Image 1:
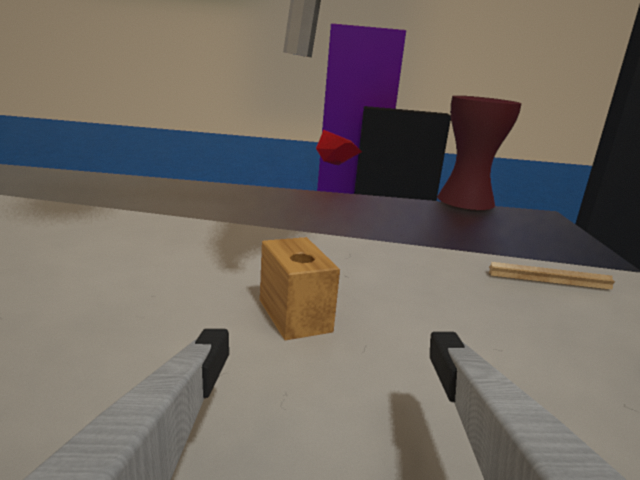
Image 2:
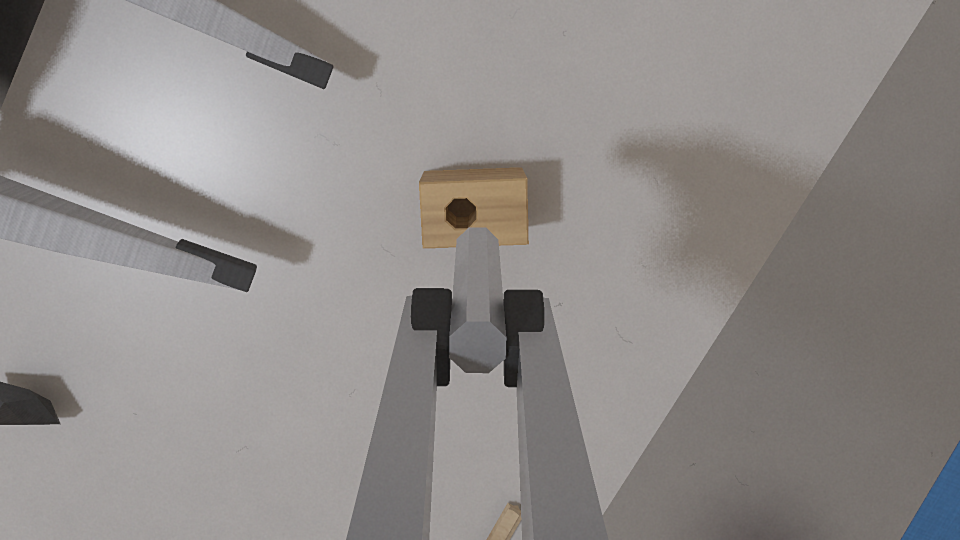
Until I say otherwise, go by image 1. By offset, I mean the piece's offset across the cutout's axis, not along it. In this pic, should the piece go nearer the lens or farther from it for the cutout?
Nearer
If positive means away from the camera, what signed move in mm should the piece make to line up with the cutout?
-2.6 mm
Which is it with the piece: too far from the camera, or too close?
Too far from the camera, 2.6 mm.
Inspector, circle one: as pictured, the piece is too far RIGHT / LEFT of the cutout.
Left
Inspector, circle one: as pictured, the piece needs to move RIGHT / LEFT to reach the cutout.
Right
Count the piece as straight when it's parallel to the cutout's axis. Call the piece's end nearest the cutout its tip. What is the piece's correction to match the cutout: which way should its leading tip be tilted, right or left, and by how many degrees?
Right, 6 degrees
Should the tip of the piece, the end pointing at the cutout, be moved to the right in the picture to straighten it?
Yes
